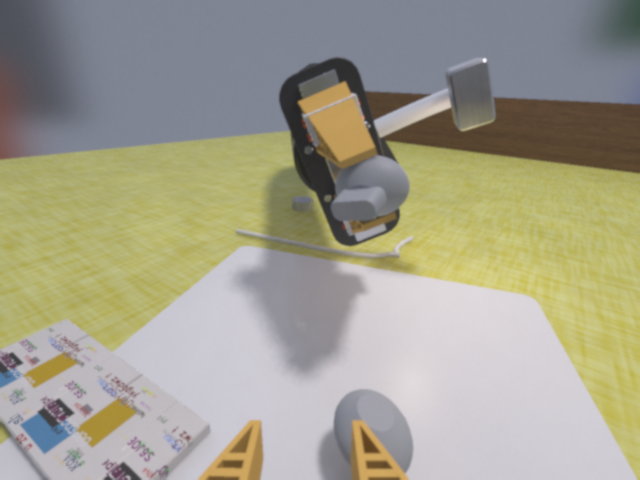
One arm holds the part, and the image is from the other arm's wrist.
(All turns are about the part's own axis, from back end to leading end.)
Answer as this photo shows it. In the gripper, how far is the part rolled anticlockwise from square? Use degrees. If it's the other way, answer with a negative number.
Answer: -4
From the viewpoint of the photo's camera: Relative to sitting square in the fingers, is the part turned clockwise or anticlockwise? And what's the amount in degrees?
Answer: Clockwise, 4°
